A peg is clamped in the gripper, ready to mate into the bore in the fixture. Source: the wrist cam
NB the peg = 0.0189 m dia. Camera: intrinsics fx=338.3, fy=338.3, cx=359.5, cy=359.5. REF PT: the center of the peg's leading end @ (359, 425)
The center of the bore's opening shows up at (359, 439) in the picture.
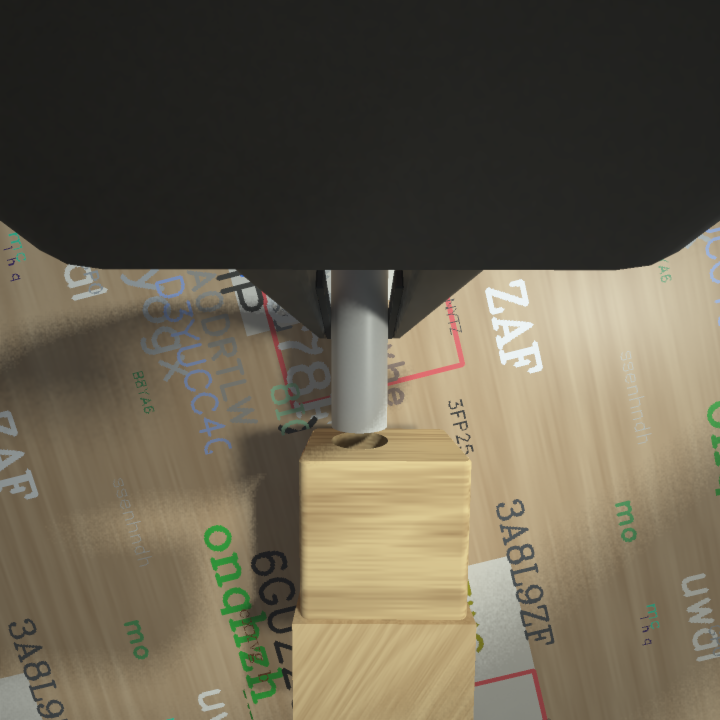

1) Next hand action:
It's lined up and straight, so guide it straight in.
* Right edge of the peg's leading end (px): (387, 425)
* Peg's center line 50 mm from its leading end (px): (359, 276)
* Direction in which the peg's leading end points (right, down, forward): [0.00, 1.00, 0.08]
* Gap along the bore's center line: 5 mm
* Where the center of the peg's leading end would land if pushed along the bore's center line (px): (359, 439)
